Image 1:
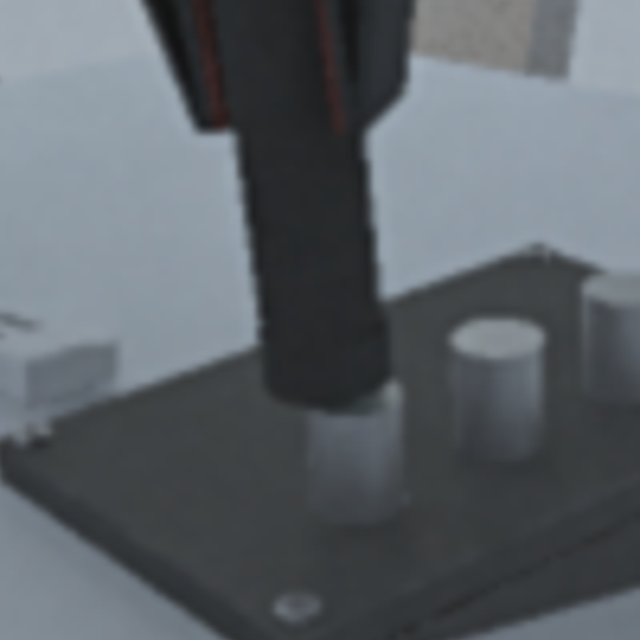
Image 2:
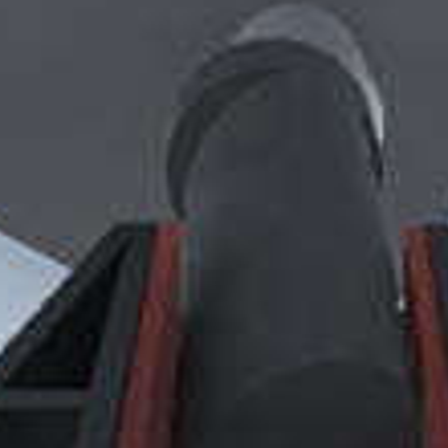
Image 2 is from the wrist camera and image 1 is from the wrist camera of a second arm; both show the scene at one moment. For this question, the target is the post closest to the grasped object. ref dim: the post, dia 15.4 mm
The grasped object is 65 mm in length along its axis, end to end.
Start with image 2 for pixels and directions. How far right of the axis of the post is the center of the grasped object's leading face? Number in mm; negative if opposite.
-3.9
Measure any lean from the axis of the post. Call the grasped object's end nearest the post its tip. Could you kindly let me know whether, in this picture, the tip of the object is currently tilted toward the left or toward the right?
The tip is tilted toward the right.
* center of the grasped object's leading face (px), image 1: [328, 378]
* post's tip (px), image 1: [352, 395]
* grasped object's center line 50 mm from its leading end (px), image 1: [292, 63]
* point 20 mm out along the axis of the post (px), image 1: [347, 276]
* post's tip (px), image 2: [308, 125]
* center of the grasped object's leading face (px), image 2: [271, 135]
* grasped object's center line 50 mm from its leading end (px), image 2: [288, 384]
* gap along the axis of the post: 2.4 mm
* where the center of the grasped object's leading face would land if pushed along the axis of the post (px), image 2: [270, 127]
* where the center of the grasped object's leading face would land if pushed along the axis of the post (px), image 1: [329, 392]
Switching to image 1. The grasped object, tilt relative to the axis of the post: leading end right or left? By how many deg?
right, 3°
